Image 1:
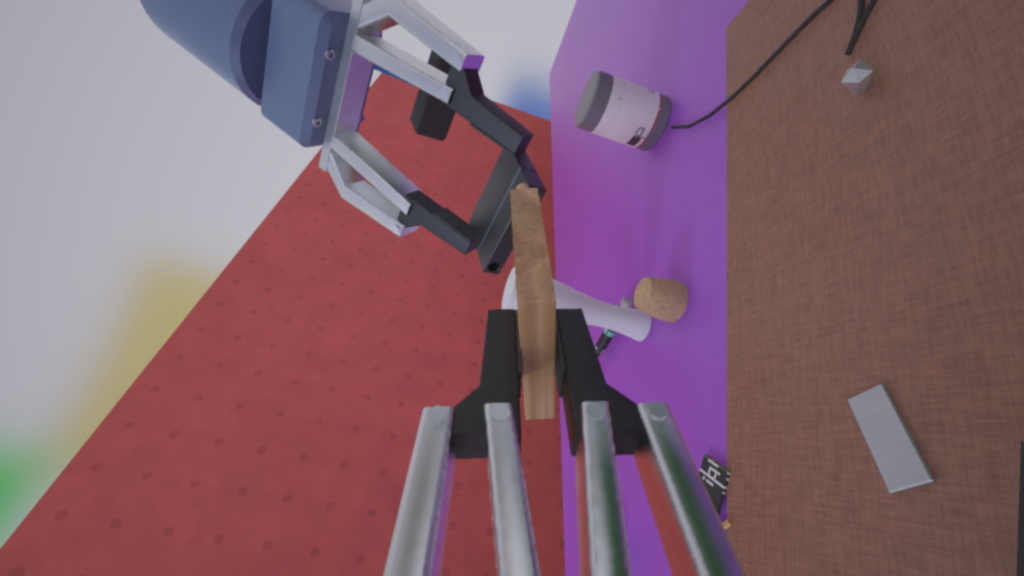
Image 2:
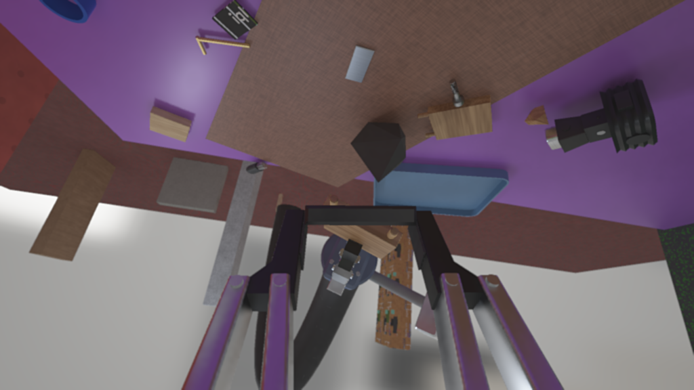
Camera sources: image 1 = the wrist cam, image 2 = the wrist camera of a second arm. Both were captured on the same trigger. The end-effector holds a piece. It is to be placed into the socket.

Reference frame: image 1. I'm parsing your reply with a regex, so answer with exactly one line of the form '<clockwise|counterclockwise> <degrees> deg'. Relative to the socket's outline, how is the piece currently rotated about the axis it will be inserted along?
counterclockwise 29 deg

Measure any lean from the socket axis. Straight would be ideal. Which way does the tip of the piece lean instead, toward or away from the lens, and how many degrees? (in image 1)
Away from the lens, 9°

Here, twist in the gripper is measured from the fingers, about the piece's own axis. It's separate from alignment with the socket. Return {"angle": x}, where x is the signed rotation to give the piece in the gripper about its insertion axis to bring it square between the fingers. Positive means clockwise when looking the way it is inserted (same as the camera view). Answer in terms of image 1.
{"angle": 4}

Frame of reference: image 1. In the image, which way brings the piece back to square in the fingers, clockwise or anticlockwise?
clockwise

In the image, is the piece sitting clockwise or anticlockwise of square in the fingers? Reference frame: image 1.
anticlockwise

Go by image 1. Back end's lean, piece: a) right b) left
b

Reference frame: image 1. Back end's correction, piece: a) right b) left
a

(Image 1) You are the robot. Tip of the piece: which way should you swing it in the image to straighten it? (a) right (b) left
b

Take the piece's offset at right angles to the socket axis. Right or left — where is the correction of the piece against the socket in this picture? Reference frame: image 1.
Left

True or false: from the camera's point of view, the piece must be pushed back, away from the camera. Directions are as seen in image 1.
True

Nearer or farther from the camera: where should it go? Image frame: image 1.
farther
